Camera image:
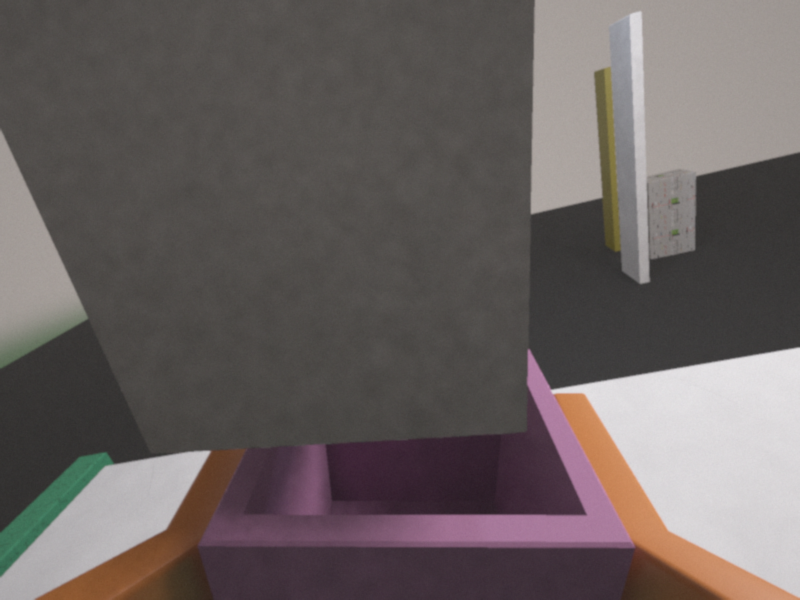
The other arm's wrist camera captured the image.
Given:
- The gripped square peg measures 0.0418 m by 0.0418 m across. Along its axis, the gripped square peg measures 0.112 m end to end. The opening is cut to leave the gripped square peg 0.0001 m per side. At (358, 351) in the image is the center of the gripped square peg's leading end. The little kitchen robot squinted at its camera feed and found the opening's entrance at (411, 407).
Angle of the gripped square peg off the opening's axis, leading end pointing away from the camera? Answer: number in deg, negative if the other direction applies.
1
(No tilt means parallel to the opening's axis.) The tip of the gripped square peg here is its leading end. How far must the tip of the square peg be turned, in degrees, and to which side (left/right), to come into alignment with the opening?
5 degrees, left
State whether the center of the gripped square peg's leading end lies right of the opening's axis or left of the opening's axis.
left
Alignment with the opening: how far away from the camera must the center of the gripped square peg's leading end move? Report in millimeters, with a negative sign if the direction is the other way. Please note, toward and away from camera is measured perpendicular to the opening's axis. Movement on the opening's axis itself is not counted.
0.5
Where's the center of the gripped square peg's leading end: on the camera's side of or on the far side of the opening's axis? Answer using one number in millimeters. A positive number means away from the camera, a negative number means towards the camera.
-0.5
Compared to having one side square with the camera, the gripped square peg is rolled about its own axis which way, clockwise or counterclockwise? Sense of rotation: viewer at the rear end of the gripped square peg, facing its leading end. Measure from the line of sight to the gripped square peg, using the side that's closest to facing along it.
clockwise
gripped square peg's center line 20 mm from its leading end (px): (336, 226)
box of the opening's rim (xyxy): [242, 345, 587, 515]
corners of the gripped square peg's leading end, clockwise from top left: (275, 308), (470, 291), (512, 433), (170, 453)
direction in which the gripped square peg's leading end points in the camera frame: [0.11, 0.91, 0.41]
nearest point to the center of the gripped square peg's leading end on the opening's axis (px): (411, 348)
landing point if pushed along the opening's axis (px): (362, 411)
